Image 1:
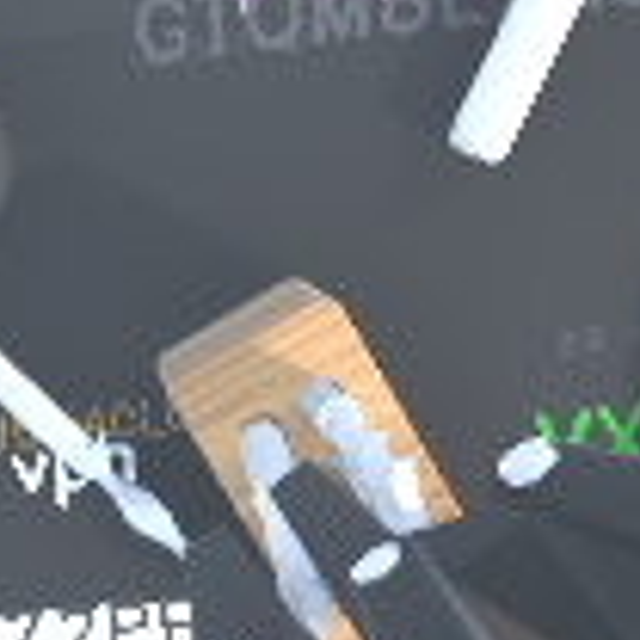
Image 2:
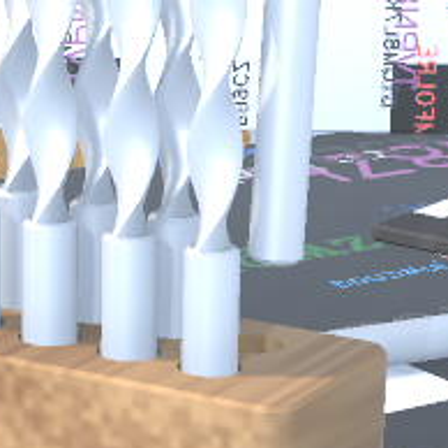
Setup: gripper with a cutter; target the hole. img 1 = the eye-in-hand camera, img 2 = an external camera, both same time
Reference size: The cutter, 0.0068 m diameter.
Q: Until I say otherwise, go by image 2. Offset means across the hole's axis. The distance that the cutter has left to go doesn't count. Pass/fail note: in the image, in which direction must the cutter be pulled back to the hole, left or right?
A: Left
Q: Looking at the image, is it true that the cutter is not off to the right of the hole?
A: No
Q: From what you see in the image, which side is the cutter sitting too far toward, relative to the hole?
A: The right
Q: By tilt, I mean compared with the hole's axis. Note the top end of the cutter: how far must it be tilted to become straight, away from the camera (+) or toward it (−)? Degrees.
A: -3.8°
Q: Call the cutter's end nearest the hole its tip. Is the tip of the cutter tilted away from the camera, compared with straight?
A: No
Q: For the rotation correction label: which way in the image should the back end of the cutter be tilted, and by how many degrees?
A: Left, 1.9°
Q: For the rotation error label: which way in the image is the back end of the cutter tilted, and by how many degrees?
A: Right, 1.9°
